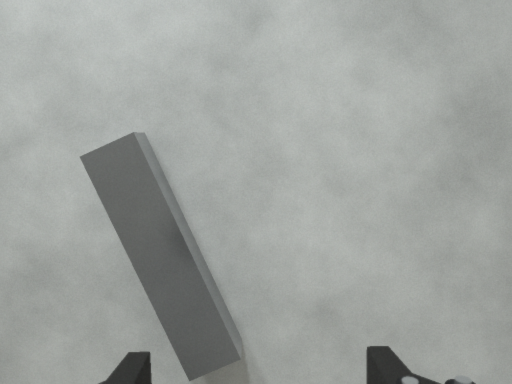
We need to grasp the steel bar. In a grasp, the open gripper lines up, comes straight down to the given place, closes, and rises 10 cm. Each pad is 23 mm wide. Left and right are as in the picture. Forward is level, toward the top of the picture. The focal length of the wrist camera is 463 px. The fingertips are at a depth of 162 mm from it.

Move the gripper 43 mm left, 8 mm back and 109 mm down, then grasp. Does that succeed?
No.

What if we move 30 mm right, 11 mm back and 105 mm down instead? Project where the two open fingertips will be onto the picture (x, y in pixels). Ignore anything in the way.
[244, 305] and [373, 302]
